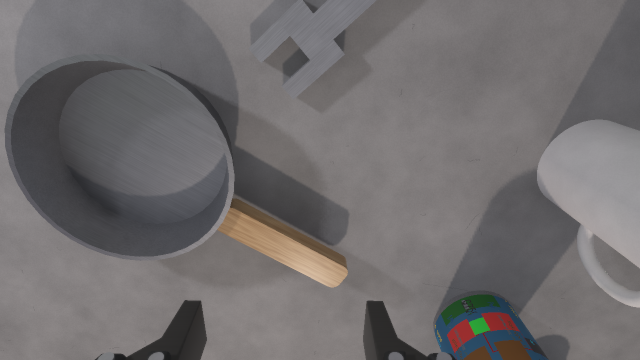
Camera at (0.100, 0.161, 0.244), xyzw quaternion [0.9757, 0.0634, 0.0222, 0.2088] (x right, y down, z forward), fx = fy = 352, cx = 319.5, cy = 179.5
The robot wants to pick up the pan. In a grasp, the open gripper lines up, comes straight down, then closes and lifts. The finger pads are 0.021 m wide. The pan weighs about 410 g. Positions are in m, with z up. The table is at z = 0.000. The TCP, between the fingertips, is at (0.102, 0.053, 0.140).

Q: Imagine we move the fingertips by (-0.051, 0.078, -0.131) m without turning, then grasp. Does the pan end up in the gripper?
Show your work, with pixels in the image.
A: Open fingertips: (180, 61) and (280, 63)
Their height above the table: 0.009 m
Way in: a finger hits the pan at (166, 75).
Answer: No.

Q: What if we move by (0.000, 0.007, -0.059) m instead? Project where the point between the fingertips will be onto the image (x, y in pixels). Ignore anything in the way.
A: (294, 227)

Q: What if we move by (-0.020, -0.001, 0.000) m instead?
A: (233, 317)
